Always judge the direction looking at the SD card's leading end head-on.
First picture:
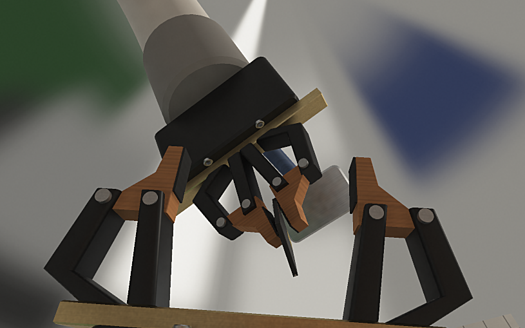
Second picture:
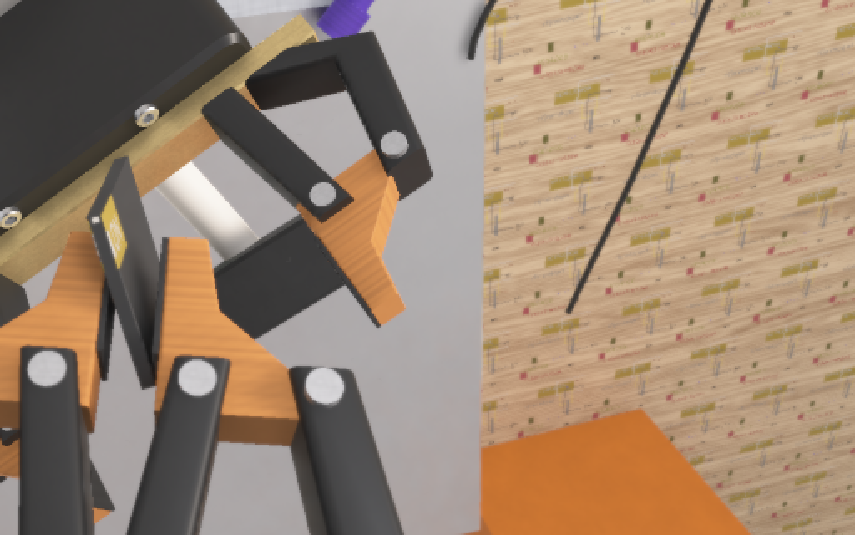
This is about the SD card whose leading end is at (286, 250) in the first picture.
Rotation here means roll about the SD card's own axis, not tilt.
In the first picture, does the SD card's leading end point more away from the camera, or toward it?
toward
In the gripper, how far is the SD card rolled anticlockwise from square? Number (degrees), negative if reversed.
-18
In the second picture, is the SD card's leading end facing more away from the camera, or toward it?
away
